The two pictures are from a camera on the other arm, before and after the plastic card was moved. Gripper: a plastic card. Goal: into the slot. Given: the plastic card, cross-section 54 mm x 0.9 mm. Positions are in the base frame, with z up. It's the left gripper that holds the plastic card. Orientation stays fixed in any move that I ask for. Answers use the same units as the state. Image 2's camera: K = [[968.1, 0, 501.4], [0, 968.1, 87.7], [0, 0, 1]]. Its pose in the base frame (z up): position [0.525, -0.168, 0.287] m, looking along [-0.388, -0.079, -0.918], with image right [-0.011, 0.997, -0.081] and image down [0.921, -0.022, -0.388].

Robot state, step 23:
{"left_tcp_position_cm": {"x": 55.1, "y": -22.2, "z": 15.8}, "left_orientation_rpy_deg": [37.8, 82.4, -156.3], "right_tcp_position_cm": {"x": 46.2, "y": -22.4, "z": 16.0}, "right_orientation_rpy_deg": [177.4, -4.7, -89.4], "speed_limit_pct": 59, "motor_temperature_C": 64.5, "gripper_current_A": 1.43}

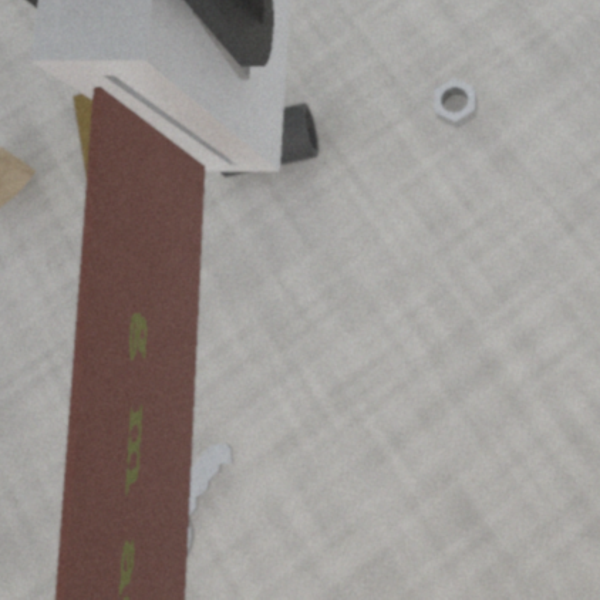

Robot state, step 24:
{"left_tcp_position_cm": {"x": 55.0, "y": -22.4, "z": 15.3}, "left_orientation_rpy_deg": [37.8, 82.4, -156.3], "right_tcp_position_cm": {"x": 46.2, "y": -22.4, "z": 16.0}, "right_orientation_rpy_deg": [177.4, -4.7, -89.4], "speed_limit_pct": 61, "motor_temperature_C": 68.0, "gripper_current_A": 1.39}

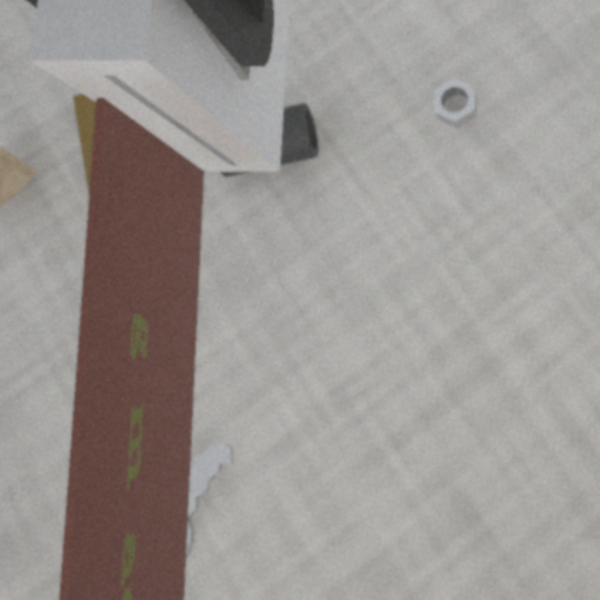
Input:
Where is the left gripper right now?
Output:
{"x": 55.0, "y": -22.4, "z": 15.3}

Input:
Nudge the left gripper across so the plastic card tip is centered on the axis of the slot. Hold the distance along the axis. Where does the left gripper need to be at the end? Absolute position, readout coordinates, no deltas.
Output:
{"x": 55.0, "y": -22.2, "z": 15.0}
